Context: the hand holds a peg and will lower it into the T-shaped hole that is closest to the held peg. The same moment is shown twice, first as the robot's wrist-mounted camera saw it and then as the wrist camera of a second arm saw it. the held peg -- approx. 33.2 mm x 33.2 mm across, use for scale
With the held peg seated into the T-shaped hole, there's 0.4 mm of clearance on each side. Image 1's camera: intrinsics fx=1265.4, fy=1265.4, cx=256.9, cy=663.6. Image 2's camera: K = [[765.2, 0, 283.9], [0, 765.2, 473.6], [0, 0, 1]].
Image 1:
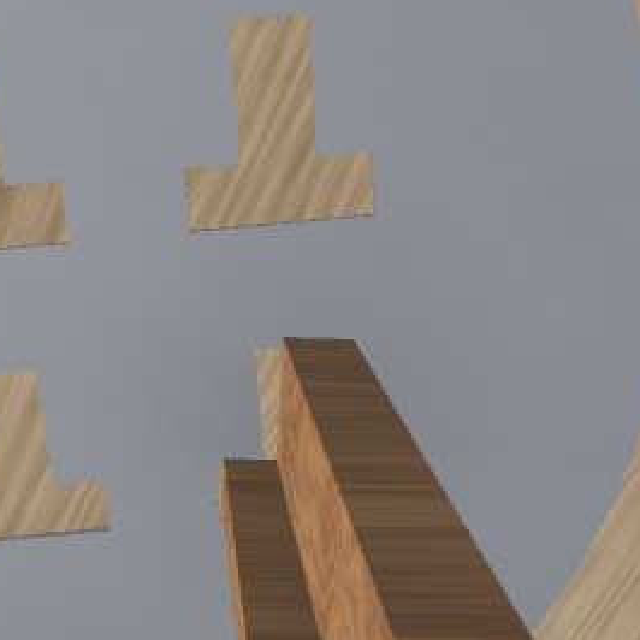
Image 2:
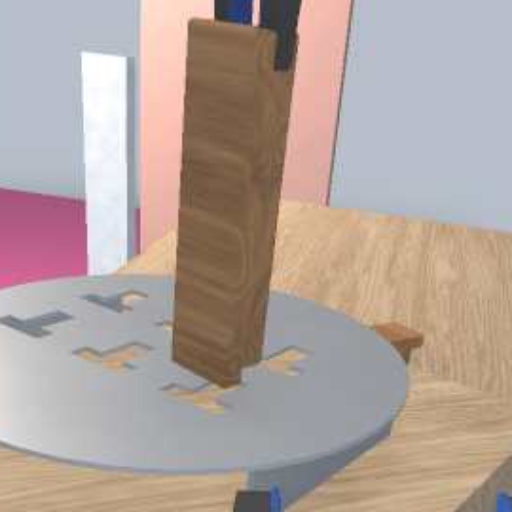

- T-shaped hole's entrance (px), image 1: [297, 433]
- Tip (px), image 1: [312, 425]
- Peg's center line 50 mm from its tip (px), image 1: [344, 515]
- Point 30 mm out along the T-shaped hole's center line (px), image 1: [307, 481]
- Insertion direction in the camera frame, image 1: [-0.03, -0.45, 0.89]
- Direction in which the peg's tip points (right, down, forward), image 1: [-0.06, -0.45, 0.89]
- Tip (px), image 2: [224, 367]
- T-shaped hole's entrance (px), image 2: [212, 390]
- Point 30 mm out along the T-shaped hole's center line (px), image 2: [216, 326]
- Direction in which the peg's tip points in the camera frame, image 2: [-0.12, 0.84, 0.52]
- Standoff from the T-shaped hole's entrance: 10 mm
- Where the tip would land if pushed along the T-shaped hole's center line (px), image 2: [223, 389]
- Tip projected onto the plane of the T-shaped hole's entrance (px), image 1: [308, 410]

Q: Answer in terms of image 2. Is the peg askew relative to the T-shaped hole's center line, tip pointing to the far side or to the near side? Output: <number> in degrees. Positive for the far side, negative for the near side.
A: 1

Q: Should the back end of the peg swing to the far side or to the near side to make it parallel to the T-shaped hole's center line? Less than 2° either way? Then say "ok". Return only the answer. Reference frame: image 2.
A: ok

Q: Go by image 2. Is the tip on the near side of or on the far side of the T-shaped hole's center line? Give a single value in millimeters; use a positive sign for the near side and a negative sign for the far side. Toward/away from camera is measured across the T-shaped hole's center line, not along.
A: -2

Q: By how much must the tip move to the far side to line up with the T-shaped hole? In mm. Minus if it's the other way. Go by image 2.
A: -2

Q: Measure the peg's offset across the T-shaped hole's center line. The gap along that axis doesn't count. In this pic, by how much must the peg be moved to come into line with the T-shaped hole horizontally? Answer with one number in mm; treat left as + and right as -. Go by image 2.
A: +5 mm

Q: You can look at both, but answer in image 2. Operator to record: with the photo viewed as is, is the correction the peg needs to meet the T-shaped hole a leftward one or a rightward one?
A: Leftward

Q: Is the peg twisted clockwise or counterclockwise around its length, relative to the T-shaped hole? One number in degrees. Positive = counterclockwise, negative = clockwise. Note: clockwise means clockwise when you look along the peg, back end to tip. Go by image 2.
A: -7

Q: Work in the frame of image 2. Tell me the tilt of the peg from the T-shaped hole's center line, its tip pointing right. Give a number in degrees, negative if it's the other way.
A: -1
